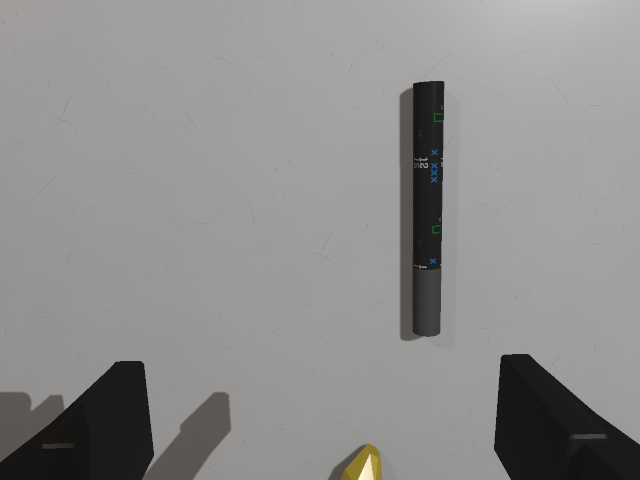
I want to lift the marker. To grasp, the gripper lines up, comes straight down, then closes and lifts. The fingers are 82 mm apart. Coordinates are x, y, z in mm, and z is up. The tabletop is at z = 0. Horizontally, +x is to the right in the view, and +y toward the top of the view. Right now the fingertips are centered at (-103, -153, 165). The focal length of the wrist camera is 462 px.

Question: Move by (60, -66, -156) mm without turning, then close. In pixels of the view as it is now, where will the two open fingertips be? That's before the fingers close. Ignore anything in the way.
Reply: (352, 357) and (488, 354)

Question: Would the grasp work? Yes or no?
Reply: No

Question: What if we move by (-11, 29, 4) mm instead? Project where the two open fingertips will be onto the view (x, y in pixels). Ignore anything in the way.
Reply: (82, 298) and (464, 291)

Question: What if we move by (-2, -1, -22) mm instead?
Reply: (170, 366) and (459, 361)

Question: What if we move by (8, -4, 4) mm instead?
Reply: (180, 435) and (537, 429)
